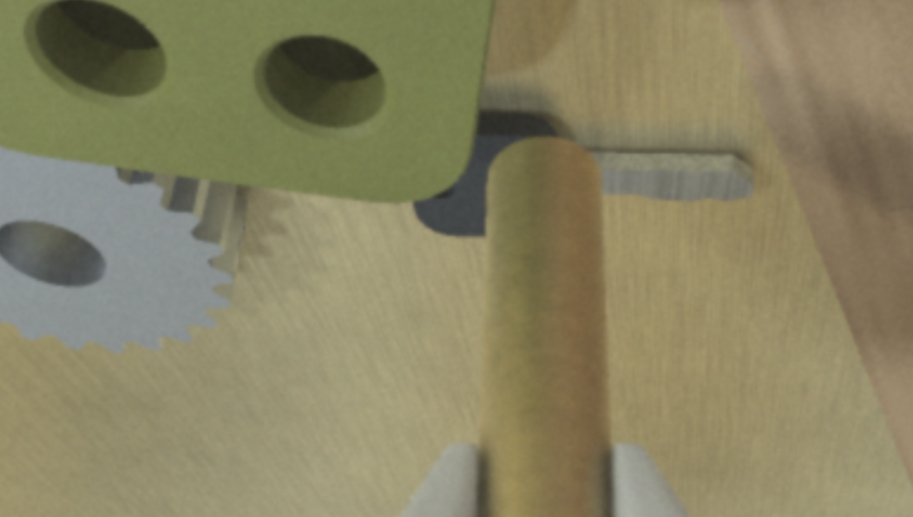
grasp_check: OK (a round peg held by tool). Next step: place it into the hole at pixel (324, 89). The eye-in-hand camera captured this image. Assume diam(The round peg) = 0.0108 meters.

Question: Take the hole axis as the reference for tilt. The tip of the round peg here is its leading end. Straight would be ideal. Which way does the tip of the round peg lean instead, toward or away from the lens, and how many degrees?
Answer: Away from the lens, 5°

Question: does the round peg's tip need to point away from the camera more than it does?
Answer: no

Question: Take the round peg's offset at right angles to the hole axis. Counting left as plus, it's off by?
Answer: -21.9 mm

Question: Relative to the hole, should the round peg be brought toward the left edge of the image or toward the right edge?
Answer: It should be brought toward the left edge.
